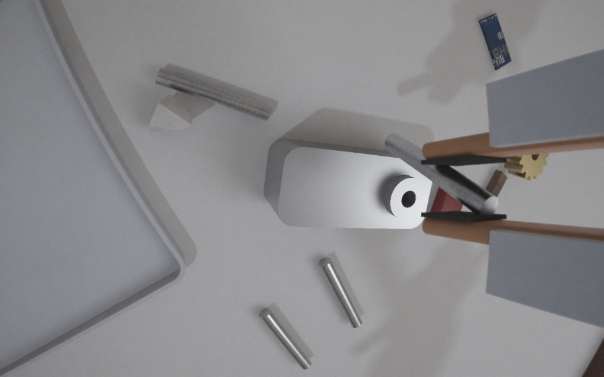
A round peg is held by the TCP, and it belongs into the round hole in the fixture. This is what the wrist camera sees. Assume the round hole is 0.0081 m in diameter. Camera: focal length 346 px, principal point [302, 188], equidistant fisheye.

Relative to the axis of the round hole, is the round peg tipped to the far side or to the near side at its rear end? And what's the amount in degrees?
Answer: Far side, 5°
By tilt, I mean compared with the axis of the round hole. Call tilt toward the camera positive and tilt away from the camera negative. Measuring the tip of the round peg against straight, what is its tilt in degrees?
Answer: +5°
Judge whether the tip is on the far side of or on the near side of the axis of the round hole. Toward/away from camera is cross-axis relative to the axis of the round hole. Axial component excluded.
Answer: Near side
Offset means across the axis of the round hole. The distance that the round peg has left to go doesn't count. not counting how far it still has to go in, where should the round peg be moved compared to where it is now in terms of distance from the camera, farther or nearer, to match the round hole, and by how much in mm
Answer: farther, 27 mm
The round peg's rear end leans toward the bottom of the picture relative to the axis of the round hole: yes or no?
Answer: Yes
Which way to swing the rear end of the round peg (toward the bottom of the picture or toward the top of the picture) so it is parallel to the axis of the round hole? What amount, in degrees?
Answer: Up, 11°
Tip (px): [392, 142]
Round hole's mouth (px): [408, 199]
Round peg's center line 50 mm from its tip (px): [474, 197]
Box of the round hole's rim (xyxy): [401, 191, 415, 207]
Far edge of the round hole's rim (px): [414, 201]
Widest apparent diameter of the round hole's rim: 17 px
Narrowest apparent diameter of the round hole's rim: 13 px
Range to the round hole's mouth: 16.9 cm
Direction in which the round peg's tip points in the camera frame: [-0.30, -0.44, 0.85]
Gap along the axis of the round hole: 11 mm
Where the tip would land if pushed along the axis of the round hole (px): [379, 138]
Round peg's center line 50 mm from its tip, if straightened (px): [480, 165]
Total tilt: 12°
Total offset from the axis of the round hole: 34 mm
